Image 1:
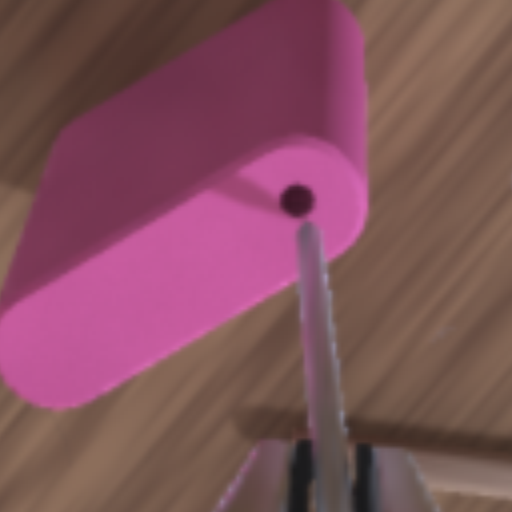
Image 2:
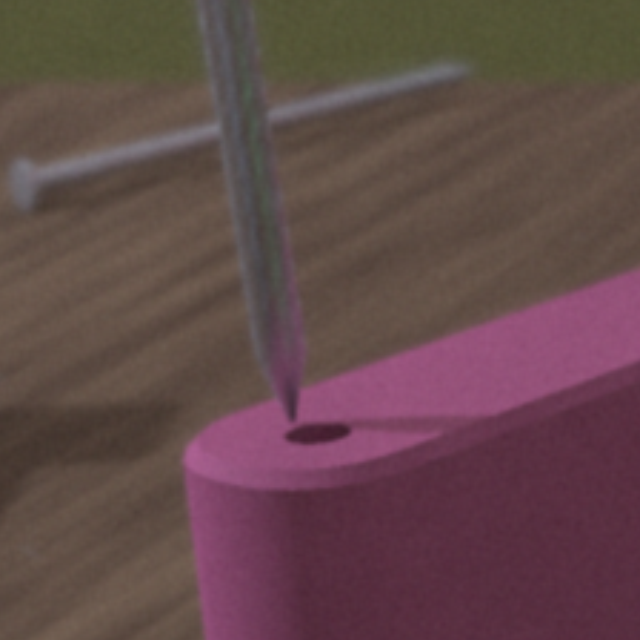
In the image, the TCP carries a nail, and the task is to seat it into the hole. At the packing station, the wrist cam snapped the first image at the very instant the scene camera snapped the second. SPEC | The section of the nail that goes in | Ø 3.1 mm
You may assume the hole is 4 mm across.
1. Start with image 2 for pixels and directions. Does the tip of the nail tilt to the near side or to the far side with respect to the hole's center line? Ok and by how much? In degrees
8 degrees to the far side

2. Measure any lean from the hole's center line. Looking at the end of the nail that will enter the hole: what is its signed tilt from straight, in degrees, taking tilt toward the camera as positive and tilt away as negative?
-8°

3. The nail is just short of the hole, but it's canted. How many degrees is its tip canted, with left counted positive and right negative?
-2°

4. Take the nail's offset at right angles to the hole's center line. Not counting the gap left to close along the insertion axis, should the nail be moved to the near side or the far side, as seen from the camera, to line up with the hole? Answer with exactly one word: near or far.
near
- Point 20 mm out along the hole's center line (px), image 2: (280, 102)

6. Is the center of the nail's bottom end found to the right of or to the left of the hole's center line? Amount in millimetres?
1.4 mm left

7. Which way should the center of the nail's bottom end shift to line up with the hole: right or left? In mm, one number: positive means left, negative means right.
-1.4
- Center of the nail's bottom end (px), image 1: (307, 222)
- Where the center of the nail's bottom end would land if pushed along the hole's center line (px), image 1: (307, 221)
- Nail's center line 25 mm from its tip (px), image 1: (315, 312)
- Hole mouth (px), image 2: (317, 433)
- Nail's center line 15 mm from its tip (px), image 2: (254, 189)
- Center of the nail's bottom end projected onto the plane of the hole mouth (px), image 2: (292, 424)
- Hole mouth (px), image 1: (297, 200)
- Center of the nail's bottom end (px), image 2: (292, 421)
